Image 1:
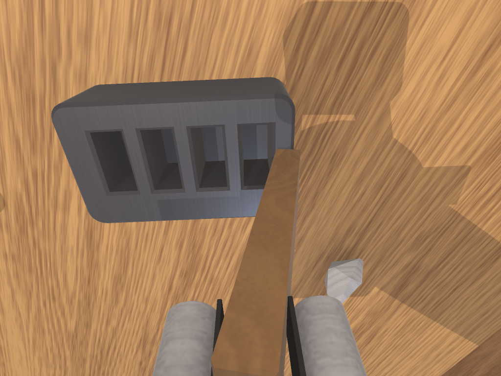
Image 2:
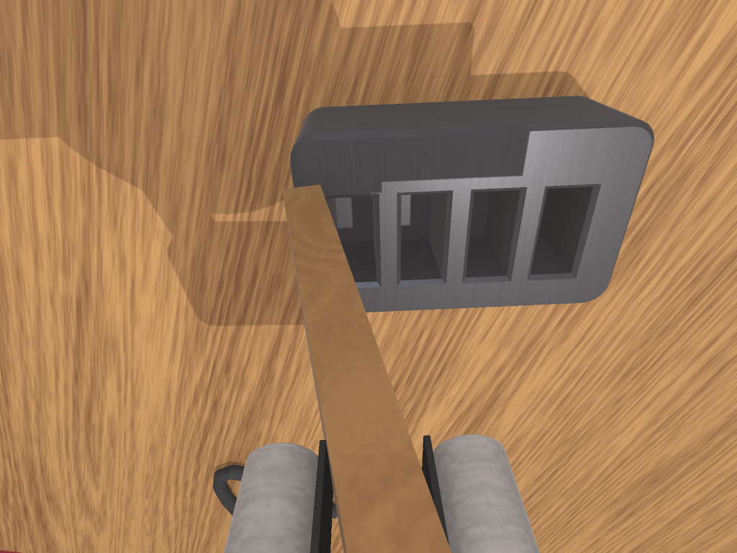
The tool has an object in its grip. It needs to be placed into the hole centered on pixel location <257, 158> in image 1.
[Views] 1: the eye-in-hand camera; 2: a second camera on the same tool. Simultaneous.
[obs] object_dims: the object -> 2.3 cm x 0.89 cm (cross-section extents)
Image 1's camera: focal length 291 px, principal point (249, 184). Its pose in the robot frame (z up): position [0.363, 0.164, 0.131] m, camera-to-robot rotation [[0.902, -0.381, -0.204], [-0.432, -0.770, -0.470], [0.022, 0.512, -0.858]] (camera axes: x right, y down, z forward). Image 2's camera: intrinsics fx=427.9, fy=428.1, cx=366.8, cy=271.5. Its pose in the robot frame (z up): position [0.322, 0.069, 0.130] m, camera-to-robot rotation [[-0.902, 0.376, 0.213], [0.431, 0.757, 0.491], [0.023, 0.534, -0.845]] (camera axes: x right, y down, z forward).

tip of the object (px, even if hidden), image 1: (287, 176)
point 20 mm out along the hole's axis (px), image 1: (259, 185)
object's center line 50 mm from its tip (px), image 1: (272, 268)
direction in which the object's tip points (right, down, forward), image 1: [0.19, -0.45, 0.87]
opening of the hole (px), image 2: (354, 244)
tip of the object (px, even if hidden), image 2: (306, 228)
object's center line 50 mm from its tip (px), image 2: (344, 383)
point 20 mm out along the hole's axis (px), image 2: (353, 287)
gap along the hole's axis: 0.003 m
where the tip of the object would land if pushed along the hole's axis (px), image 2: (307, 222)
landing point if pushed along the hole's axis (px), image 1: (286, 172)
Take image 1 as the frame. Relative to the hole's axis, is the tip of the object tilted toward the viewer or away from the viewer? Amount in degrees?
away, 5.7°
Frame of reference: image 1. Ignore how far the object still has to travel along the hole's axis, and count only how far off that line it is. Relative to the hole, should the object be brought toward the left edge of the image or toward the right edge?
It should be brought toward the left edge.
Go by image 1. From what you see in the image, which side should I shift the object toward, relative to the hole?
The left
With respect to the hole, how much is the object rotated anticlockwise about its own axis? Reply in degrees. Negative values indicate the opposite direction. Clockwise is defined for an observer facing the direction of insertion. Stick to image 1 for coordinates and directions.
0.0
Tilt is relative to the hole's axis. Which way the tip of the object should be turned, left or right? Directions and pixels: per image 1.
It should be turned to the left.
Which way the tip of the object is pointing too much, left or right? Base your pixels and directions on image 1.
It points too much to the right.
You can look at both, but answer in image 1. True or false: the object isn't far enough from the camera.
False
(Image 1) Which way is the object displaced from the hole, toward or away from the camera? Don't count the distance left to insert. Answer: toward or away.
away
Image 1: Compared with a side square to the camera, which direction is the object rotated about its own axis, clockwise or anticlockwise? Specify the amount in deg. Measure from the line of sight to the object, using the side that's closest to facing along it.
anticlockwise, 7.2°
